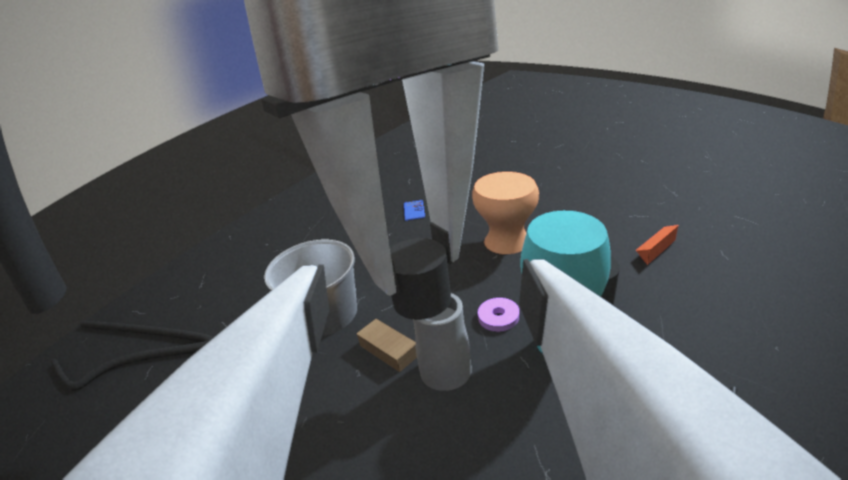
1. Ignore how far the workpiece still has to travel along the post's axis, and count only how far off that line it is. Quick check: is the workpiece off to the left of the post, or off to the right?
It's off to the left.
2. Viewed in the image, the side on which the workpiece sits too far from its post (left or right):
Left
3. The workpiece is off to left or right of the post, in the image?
Left
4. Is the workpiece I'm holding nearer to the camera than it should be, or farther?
It's farther than it should be.
